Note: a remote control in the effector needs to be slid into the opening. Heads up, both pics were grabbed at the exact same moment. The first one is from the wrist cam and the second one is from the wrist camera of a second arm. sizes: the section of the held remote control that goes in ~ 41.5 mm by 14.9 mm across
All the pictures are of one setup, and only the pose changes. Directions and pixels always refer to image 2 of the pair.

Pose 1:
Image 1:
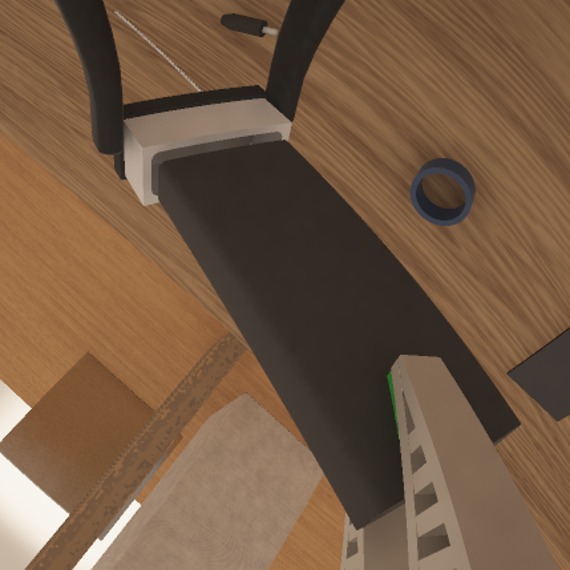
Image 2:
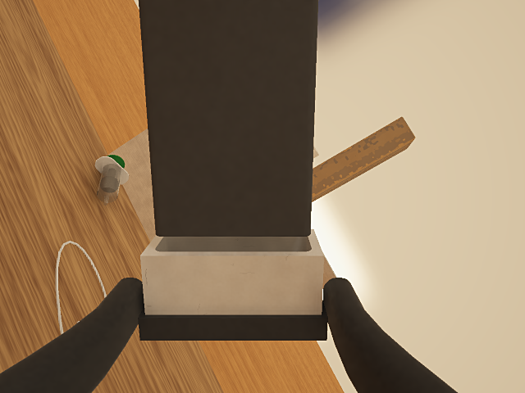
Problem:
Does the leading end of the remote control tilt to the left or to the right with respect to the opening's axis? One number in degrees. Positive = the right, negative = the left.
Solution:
0
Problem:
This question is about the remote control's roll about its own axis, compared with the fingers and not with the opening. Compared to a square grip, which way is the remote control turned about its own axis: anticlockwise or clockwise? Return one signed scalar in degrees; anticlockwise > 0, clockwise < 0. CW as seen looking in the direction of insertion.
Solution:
0
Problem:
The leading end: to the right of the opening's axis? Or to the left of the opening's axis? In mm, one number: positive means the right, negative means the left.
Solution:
0.0
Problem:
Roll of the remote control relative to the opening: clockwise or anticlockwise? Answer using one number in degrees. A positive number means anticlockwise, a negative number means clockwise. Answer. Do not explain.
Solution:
0
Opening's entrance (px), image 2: [234, 241]
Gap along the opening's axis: 4.0 mm

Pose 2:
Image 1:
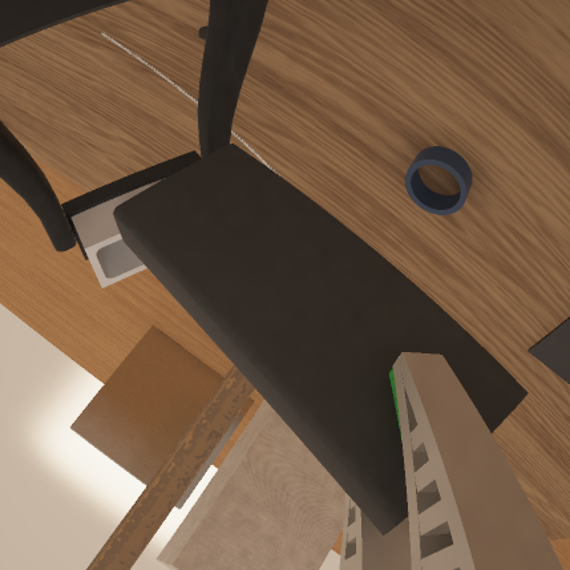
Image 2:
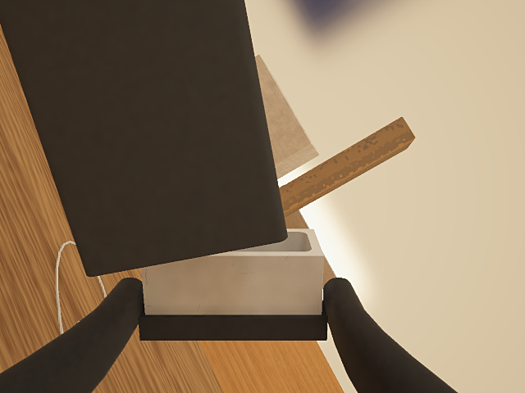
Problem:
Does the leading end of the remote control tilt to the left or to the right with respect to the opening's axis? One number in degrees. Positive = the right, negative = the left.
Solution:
11
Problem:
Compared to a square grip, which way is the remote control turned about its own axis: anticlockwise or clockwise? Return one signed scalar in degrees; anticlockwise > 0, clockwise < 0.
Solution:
12
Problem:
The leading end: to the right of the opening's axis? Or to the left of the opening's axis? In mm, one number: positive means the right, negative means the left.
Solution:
-10.7
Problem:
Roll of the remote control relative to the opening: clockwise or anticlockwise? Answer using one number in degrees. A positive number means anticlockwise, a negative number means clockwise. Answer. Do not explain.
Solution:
1
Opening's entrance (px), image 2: [234, 241]
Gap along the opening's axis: 8.8 mm
